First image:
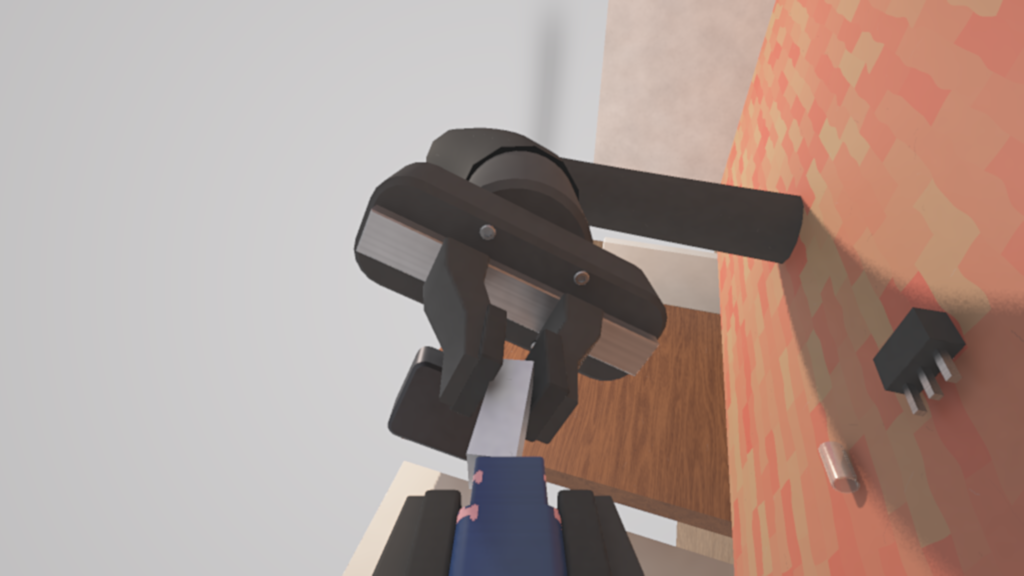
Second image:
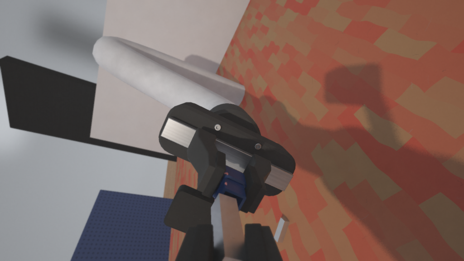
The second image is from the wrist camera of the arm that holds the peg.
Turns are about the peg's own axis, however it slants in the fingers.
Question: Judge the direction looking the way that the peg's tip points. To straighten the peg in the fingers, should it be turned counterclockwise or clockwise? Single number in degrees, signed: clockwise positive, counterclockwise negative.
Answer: -27.2
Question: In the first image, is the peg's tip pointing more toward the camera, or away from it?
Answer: toward
